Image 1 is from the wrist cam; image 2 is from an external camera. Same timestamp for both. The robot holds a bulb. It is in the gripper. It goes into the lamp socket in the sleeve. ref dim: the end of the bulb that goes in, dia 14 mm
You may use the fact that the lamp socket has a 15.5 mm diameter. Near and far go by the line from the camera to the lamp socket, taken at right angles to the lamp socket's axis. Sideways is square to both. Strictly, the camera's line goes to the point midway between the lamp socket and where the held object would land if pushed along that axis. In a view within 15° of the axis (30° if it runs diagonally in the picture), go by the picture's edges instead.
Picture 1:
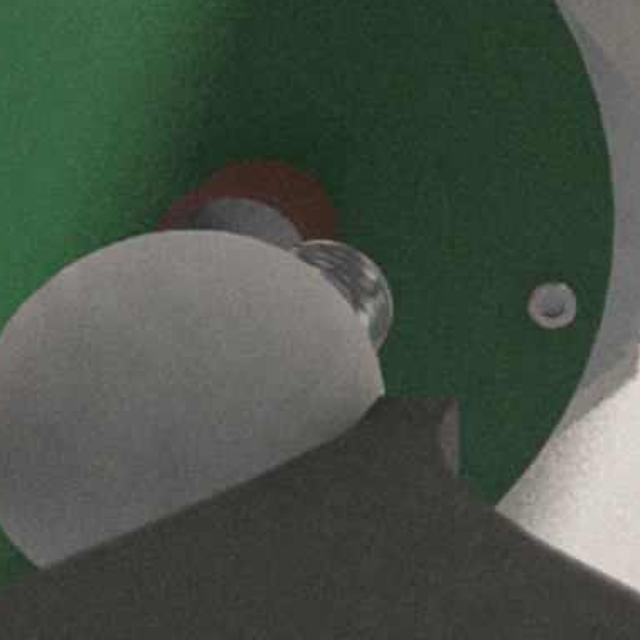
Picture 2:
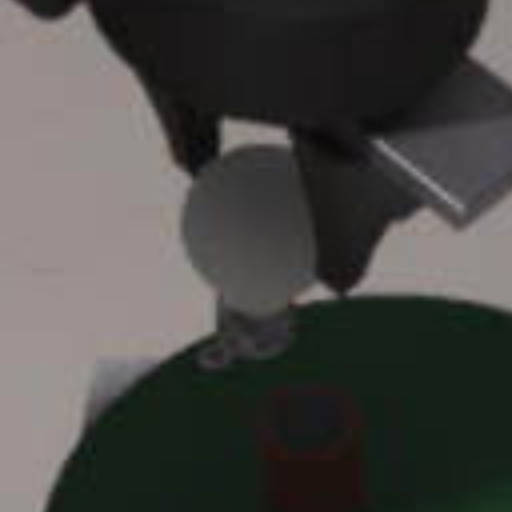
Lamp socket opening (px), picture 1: [235, 264]
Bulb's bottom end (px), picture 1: [327, 303]
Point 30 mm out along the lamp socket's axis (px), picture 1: [168, 348]
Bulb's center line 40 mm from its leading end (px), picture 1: [128, 466]
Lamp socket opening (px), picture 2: [307, 421]
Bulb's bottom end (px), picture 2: [254, 328]
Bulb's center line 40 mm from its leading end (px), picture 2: [265, 189]
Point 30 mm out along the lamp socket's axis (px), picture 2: [292, 303]
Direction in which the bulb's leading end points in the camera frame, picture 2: [-0.16, 0.61, 0.78]
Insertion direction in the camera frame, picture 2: [-0.01, 0.72, 0.69]
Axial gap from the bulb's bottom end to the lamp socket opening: 15.6 mm
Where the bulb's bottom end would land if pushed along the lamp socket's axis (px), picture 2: [262, 389]
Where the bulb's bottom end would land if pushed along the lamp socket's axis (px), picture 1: [343, 266]
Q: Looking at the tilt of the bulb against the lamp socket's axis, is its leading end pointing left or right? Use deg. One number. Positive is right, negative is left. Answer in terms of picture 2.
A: -7
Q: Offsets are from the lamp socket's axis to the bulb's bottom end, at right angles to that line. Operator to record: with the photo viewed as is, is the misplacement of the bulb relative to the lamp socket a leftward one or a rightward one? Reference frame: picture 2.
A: Leftward
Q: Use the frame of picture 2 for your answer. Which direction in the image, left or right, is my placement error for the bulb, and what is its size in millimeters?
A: Left, 7.1 mm
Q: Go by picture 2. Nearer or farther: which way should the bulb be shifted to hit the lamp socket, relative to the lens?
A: Nearer
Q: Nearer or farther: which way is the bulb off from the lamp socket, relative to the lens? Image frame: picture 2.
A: Farther
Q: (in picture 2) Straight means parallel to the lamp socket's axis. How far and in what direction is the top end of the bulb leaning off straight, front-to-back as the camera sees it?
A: 10° toward the camera
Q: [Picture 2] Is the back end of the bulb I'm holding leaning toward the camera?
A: Yes.
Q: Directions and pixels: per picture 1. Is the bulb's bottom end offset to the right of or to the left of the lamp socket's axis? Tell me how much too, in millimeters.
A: Right, 10.1 mm
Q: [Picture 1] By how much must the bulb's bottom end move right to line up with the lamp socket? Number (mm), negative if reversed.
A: -10.1
